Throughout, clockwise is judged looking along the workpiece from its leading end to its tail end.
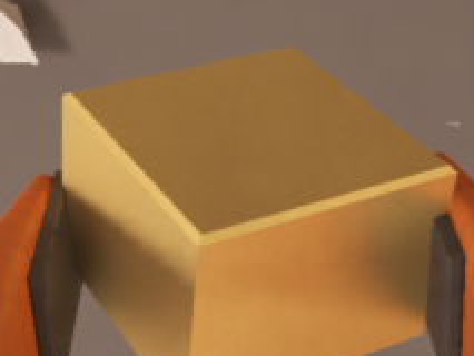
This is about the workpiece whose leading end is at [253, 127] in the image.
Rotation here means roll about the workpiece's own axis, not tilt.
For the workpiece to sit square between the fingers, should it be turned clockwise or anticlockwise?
clockwise
